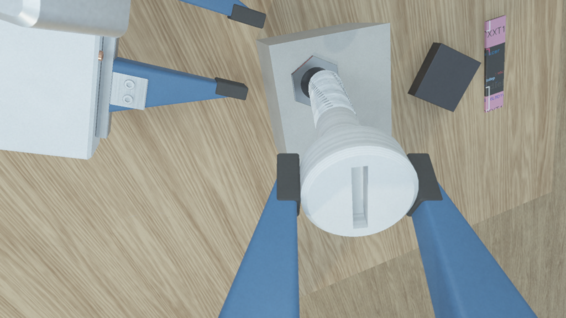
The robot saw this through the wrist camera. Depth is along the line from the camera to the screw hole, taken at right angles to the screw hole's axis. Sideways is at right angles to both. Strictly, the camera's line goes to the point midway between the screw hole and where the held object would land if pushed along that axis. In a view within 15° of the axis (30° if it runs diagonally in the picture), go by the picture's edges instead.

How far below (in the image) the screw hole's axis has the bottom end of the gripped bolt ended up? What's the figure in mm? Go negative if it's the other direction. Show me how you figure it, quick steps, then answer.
Tip at [324, 85], screw hole at [316, 83]
Gap along the axis ≈ 17.9 mm
Pushed straight in, it lands at [316, 80]
Its miss has a component of 2.3 px toward the top of the picture
Scale that way ≈ 1.6 px/mm
Offset = 2.3 / 1.6 = 1.4 mm
Answer: -1.4
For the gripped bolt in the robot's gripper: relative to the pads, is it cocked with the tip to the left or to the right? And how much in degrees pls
0°
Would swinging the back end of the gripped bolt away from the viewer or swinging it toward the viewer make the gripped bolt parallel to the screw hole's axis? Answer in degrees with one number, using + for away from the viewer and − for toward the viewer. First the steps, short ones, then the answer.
Tip at [324, 85]
50 mm back along its center line: [336, 124]
If it were straight, that would be at [359, 105]
The difference has a component of 7.5 px toward the viewer
At about 1.97 px/mm, that's 7.5 / 1.97 = 3.8 mm
Its back end leans asin(3.8 / 50) = 4° that way, so its tip points away from the viewer
Answer: 4
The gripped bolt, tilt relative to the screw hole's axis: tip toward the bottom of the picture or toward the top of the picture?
Up
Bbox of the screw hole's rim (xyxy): [300, 67, 331, 99]
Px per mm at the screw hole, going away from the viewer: 1.5
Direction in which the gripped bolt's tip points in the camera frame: [0.00, -0.55, 0.84]
